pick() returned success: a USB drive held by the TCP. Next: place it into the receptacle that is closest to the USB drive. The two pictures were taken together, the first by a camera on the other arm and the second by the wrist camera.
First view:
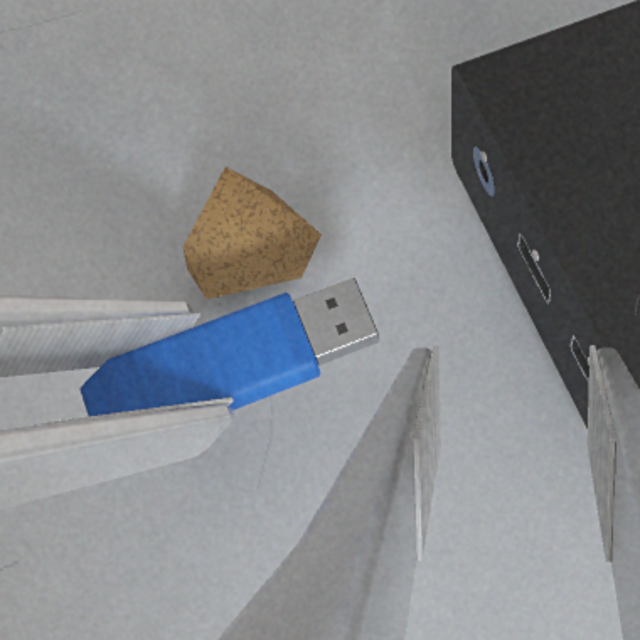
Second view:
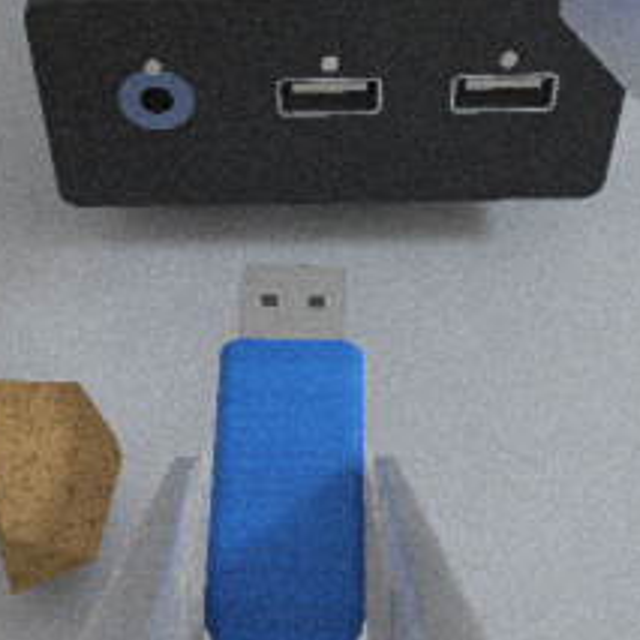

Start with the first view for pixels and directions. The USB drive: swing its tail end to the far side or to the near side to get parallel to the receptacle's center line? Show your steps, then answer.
Leading end at (367,309)
50 mm back along its center line: (100,411)
If it were straight, that would be at (99,415)
The difference has a component of 2.0 px to the far side
At about 0.96 px/mm, that's 2.0 / 0.96 = 2.1 mm
Its tail end leans asin(2.1 / 50) = 2° that way, so its leading end points to the near side
Final answer: Near side
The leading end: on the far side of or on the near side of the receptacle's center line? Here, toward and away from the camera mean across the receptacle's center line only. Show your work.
The first view: leading end at (367,309), receptacle at (534,268)
The second view: leading end at (294,276), receptacle at (329,96)
Let g be the gap along the axis, d the offset away from the first view's camera, and s the offset downward in the first view
s ≈ -4.3 mm
In the first view it looks 30.7 mm out along the axis: 0.97 g + 0.25 d = 30.7
In the second view it looks 20.2 mm out along the axis: 0.65 g + 0.69 d + 0.32 s = 20.2
Solving: g = 31.2 mm, d = 1.9 mm
Final answer: Far side
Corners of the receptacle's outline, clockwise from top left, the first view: (520,233), (550,290), (547,303), (518,246)
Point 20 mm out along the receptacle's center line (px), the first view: (435,307)
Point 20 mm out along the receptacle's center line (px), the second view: (331,206)
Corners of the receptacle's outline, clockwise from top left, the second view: (279,81), (379,79), (377,111), (280,113)
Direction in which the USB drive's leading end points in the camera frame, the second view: [0.04, -0.85, 0.53]
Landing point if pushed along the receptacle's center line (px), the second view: (293,97)
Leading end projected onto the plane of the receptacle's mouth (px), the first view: (523,247)
